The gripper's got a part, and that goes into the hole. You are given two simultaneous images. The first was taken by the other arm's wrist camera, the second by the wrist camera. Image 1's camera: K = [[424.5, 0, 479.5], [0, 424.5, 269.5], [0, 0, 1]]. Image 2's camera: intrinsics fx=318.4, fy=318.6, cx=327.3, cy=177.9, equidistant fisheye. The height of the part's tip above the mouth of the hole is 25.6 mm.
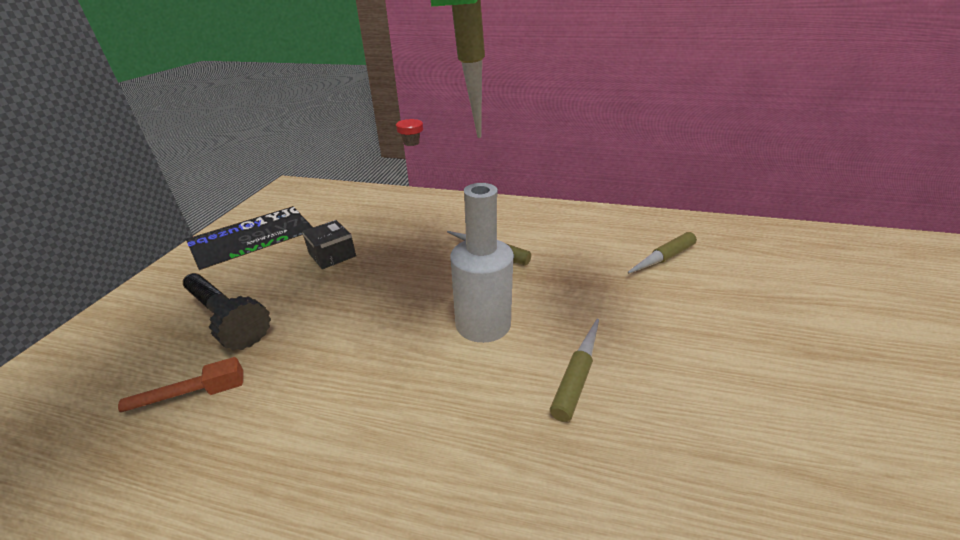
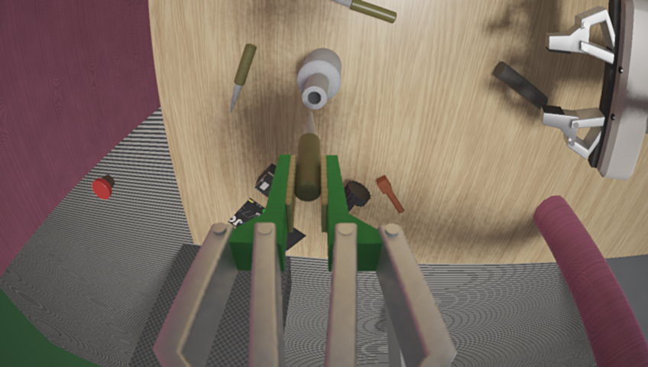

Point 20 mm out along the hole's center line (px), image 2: [311, 109]
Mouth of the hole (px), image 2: [314, 98]
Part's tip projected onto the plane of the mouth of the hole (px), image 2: [314, 98]
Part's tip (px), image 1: [479, 137]
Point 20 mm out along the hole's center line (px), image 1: [479, 149]
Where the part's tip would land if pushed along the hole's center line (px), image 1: [480, 190]
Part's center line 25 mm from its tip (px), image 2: [309, 134]
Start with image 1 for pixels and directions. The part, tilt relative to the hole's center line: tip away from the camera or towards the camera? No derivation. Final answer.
Away
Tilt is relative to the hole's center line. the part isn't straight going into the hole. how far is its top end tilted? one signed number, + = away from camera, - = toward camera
-4°
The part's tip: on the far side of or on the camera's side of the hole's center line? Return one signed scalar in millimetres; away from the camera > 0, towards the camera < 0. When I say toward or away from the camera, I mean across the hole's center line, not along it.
-0.1
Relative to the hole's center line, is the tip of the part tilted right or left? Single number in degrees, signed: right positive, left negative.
+4
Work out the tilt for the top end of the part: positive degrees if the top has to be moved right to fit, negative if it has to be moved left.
+4°
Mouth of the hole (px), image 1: [480, 190]
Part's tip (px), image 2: [310, 113]
